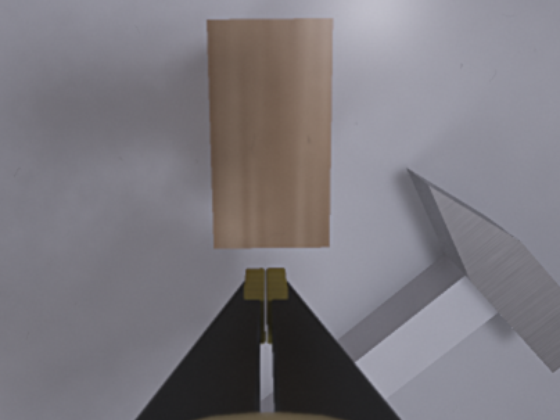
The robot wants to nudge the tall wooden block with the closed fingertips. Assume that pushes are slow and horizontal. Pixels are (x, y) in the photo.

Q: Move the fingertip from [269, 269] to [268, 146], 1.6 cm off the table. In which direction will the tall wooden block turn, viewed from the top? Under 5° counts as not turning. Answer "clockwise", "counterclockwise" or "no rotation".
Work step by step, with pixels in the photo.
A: In the photo, it goes mostly up.
The center of mass is at [268, 115]. Projected to the push's height, it's at [268, 107].
The push's line passes through the center of mass.
Pushing up, through the center of mass, slides it with almost no turn.
Answer: no rotation
